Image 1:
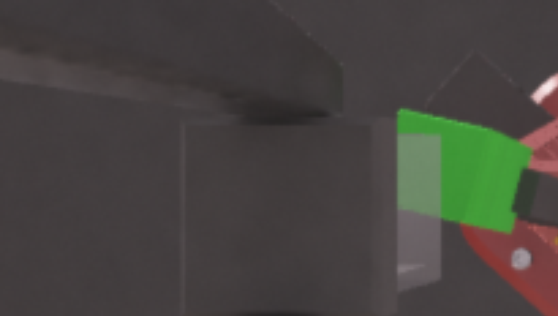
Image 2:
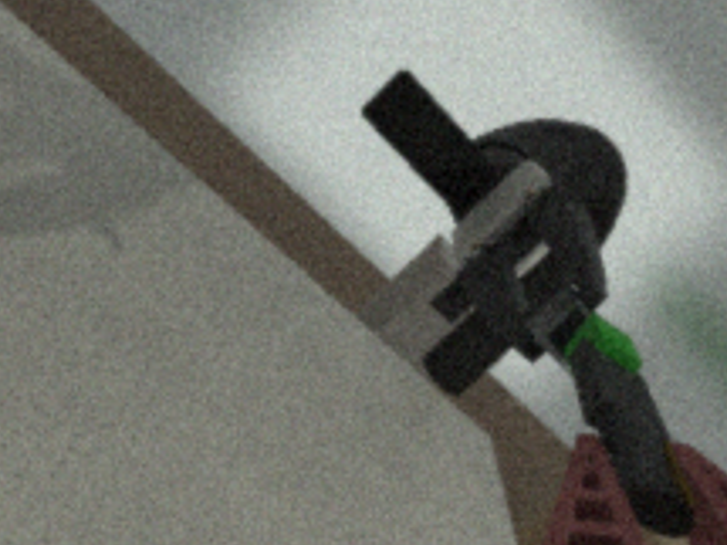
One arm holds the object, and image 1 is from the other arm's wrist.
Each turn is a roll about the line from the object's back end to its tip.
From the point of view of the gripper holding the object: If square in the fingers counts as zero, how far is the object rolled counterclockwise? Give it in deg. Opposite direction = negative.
-28

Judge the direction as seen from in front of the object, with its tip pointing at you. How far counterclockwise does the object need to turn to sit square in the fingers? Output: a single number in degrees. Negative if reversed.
-28

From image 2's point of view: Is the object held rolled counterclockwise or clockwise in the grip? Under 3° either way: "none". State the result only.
clockwise

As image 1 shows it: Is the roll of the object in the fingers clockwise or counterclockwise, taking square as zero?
counterclockwise
